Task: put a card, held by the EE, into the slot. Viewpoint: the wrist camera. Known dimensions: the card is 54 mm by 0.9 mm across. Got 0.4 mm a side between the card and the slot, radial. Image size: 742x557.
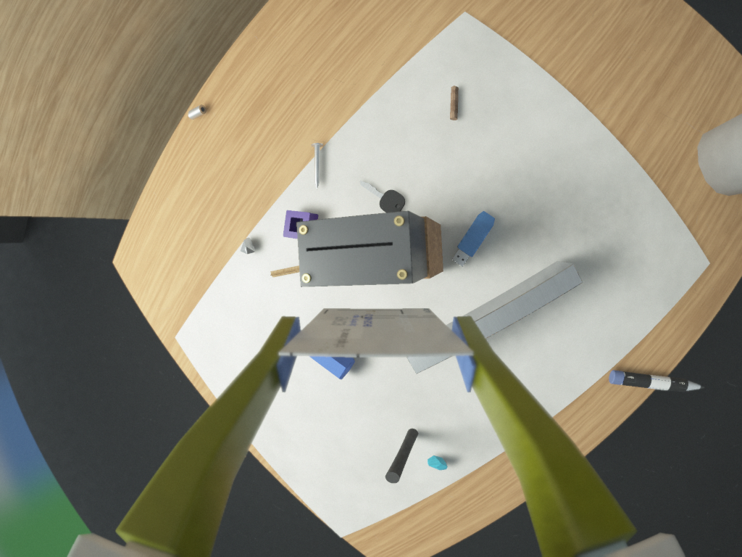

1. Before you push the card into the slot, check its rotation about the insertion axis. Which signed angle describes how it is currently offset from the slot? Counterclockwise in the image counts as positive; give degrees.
-3°
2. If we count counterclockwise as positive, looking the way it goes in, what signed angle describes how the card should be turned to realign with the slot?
3°
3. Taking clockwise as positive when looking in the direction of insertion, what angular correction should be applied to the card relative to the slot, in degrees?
-3°
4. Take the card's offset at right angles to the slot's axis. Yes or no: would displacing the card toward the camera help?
No
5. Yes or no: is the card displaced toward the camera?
Yes
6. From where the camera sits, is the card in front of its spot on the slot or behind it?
in front
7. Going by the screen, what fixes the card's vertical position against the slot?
Bring it higher
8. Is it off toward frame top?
No
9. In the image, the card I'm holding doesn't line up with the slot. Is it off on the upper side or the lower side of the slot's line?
lower
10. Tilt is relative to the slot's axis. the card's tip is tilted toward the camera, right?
no
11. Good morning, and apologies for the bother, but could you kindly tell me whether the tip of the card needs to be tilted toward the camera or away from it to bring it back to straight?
Toward
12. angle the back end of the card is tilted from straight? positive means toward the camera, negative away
+17°
